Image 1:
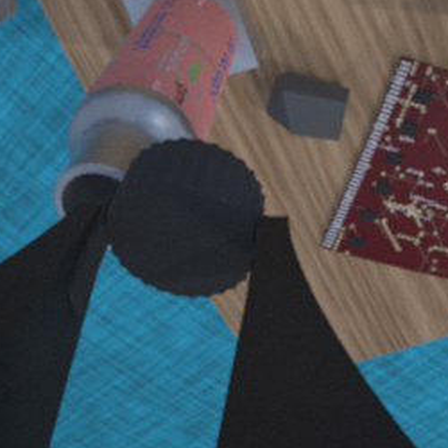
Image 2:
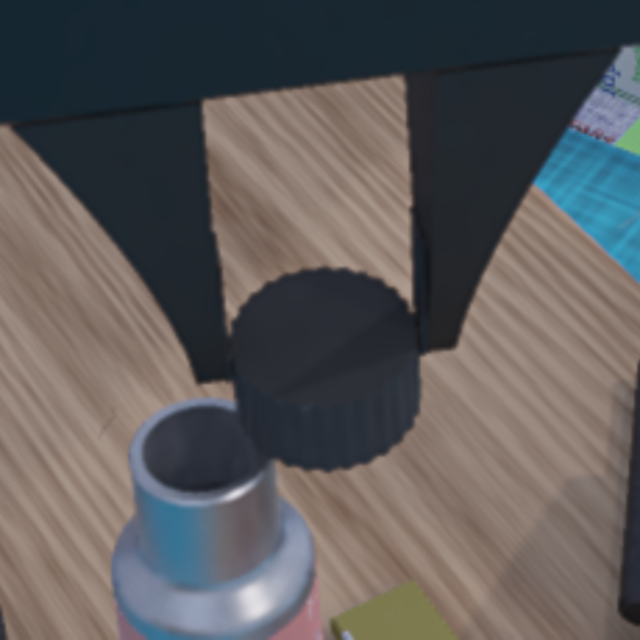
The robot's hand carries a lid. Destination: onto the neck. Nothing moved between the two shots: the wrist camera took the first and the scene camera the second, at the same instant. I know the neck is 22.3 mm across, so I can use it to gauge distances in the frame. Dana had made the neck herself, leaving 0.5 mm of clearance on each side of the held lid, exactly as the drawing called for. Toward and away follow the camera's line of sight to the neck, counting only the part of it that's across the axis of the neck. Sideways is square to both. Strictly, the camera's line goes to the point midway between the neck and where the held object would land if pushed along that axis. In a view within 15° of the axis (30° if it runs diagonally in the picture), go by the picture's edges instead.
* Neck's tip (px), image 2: (201, 448)
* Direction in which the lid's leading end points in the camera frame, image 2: [0.04, 0.78, 0.63]
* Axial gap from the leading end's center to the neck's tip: 0.9 mm
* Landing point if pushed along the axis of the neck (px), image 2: (328, 403)
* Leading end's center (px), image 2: (328, 399)
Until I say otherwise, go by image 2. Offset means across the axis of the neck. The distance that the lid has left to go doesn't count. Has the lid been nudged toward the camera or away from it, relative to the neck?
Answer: Away from it
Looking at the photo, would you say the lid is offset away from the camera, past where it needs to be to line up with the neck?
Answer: Yes
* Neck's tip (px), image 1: (101, 209)
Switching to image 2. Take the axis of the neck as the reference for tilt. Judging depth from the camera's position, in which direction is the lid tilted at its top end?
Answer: Toward the camera's position
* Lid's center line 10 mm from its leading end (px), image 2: (324, 355)
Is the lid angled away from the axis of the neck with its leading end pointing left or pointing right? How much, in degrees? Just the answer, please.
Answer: Right, 0.9 degrees
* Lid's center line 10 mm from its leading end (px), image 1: (184, 227)
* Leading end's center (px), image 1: (194, 197)
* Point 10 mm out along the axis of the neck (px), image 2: (195, 401)
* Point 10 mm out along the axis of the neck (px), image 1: (88, 236)
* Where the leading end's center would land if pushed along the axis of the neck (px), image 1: (194, 194)
